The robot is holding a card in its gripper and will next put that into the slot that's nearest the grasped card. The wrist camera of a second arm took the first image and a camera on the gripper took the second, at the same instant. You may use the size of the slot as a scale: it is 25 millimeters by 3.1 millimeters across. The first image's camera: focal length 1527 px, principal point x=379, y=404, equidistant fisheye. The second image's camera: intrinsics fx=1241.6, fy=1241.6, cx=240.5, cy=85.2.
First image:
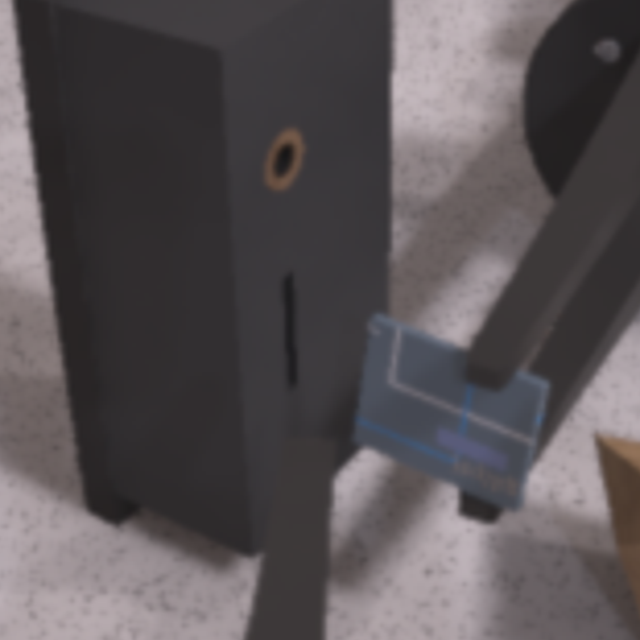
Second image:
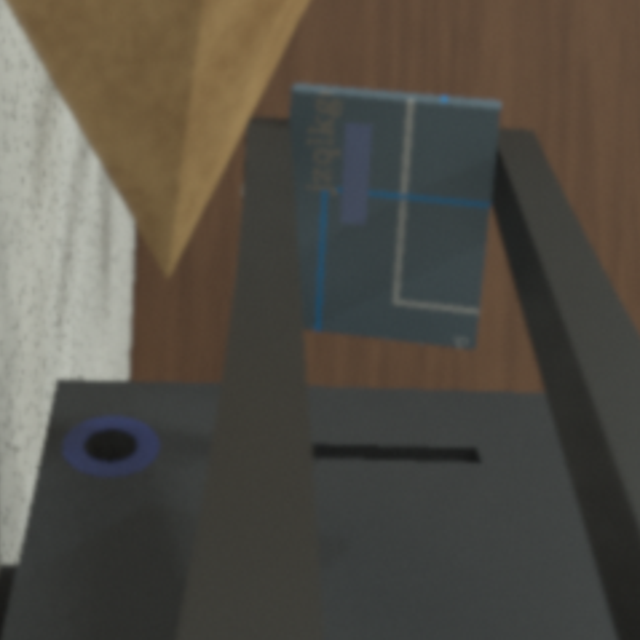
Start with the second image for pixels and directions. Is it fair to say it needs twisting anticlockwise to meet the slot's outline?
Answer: Yes
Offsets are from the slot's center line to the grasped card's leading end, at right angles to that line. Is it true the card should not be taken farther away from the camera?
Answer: Yes
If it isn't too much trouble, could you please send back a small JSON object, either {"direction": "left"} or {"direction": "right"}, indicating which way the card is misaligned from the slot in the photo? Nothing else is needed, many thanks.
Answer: {"direction": "left"}
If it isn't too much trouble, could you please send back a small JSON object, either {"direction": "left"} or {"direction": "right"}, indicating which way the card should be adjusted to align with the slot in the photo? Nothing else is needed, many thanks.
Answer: {"direction": "right"}
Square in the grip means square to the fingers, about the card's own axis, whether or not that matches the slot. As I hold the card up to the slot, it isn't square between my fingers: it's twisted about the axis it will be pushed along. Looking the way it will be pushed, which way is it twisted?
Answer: Clockwise
